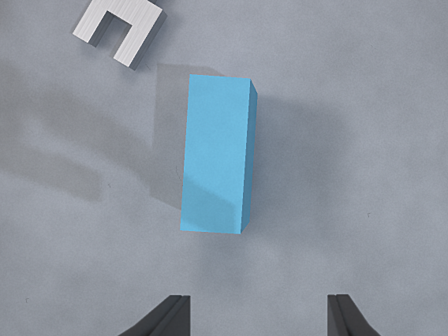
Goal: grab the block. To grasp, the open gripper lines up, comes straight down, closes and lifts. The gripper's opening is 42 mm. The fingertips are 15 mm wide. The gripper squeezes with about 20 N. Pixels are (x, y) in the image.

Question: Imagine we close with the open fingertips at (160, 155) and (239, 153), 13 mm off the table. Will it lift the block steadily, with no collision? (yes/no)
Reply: no
